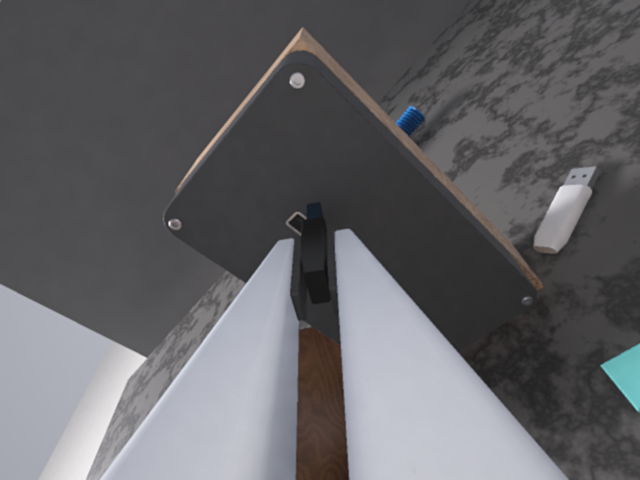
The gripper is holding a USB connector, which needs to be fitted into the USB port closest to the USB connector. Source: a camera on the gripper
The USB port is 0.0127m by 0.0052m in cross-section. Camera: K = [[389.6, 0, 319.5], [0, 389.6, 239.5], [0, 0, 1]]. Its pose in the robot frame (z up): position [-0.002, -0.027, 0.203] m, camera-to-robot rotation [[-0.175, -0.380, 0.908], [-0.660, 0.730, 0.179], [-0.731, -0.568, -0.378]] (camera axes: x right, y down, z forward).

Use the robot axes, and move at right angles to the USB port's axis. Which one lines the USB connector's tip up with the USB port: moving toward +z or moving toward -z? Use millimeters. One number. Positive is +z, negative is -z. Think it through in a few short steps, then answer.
Move to the right ≈ -3.4 mm, along [-0.16, -0.64, -0.75]
Move away from the viewer ≈ 5.7 mm, along [0.19, 0.73, -0.66]
z: -3.4 × -0.75 + 5.7 × -0.66 = -1.2 mm
So: -1.2
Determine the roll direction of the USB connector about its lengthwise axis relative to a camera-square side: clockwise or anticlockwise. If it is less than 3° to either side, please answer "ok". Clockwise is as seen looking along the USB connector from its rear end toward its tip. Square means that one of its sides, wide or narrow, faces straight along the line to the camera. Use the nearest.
Anticlockwise
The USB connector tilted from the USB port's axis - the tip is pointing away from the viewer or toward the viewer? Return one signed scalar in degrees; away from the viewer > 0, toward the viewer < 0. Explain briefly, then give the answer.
If it were straight, the USB connector would be seen about 30° from end-on
It's seen about 30° from end-on
Its rear end leans 30 - 30 = 0°
So: 0
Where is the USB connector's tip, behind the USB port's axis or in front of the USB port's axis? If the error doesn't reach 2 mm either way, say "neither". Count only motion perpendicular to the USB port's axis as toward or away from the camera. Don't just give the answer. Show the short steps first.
Tip at (317, 218), USB port at (306, 229)
Gap along the axis ≈ 2.5 mm
Pushed straight in, it lands at (317, 214)
Its miss has a component of 14.5 px toward the viewer
Scale that way ≈ 2.55 px/mm
Offset = 14.5 / 2.55 = 5.7 mm
So: In front
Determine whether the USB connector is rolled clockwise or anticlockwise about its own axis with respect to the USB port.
Clockwise
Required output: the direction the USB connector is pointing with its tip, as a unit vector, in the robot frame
[0.97, -0.24, 0.00]
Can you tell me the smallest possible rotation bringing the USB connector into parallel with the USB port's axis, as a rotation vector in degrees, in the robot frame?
[0, 0, 0]
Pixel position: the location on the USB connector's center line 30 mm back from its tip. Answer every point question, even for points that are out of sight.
(317, 275)
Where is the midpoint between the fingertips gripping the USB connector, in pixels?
(316, 245)
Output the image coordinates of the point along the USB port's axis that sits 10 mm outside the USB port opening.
(305, 245)
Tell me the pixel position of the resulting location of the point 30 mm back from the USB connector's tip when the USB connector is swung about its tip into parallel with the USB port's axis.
(316, 275)
